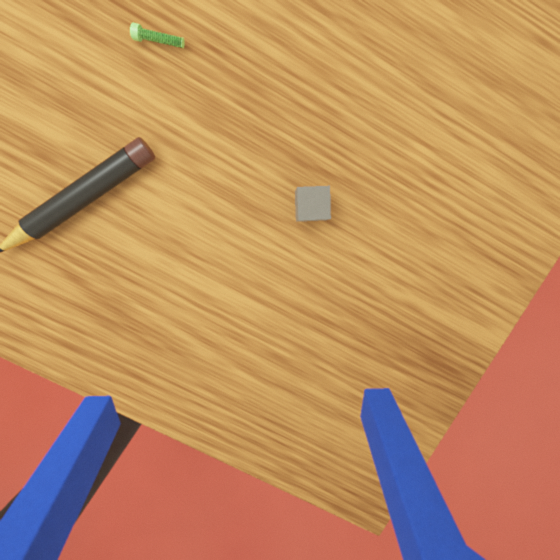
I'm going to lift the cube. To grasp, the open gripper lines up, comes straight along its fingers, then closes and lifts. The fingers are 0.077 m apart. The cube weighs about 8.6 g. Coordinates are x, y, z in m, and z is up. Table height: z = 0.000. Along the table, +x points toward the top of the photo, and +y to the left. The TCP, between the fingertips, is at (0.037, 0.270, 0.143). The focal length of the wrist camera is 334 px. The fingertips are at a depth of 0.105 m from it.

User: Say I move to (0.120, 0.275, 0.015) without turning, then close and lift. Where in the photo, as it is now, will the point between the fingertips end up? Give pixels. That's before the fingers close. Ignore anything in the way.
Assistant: (247, 188)

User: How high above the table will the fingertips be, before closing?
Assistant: 0.015 m

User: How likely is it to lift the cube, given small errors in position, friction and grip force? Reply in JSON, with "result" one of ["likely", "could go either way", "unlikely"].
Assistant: {"result": "unlikely"}

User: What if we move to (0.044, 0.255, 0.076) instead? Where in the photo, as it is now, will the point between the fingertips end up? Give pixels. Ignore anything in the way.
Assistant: (279, 325)

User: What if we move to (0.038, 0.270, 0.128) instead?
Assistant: (244, 381)

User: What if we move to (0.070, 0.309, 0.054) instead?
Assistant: (182, 271)

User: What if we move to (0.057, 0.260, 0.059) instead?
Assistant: (269, 295)

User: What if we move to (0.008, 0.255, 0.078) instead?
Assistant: (281, 394)

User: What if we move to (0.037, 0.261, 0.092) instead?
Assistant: (268, 351)

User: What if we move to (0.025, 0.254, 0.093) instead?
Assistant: (284, 376)
